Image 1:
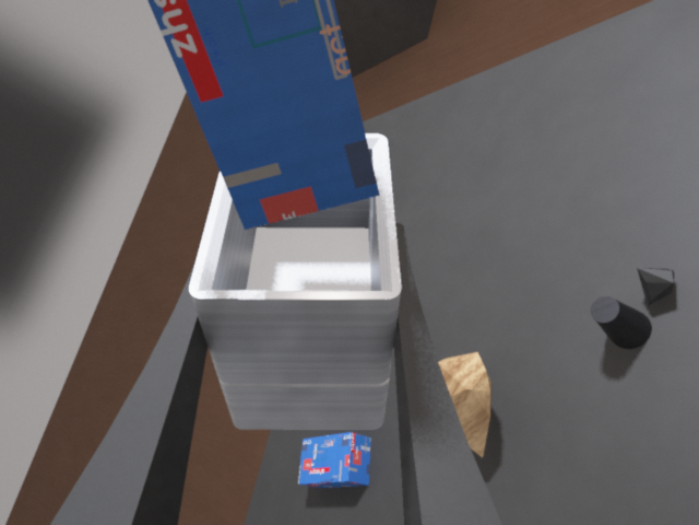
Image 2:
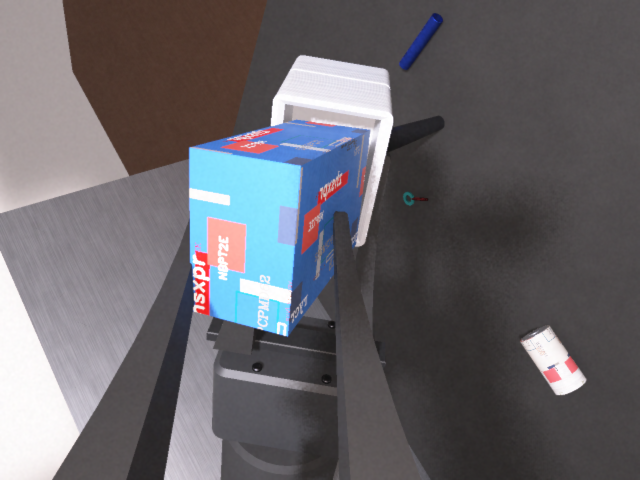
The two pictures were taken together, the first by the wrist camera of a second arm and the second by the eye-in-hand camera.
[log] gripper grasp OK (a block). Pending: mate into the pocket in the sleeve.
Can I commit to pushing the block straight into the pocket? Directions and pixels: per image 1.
No. Tilt the block's back end 13 degrees right and 13 degrees closer to the camera, pivoting on its tip. Turn it 5 degrees clockwise, as seen from its back end. Then push it straight in.

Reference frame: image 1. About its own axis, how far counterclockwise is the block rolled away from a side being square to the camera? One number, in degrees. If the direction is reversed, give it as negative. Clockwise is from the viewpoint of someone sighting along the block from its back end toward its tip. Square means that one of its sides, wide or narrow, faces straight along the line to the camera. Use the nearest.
-6

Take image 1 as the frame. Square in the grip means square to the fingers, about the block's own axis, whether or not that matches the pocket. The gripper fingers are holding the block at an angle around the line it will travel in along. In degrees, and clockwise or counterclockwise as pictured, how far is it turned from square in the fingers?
4 degrees, clockwise

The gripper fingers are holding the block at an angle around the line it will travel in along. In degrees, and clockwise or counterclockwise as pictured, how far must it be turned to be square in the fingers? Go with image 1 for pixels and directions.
4 degrees, counterclockwise
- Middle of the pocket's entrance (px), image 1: (302, 202)
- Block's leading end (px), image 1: (310, 168)
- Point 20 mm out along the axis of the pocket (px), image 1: (297, 126)
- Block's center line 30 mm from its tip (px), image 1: (265, 25)
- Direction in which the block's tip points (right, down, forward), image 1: [0.24, 0.79, 0.56]
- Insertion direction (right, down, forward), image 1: [-0.01, 0.68, 0.73]
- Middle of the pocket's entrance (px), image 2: (322, 177)
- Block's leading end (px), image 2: (327, 183)
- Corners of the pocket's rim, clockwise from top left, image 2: (283, 105), (381, 122), (356, 238), (272, 224)
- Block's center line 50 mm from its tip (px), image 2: (270, 224)
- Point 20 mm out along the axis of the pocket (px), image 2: (317, 203)
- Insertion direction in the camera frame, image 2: [0.10, -0.55, 0.83]
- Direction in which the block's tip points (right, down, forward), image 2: [0.31, -0.32, 0.90]
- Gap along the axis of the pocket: 8.3 mm
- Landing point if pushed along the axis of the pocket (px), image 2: (329, 173)
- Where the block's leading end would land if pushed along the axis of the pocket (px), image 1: (312, 197)

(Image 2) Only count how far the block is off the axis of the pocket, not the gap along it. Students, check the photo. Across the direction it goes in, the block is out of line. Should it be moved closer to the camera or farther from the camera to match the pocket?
Farther
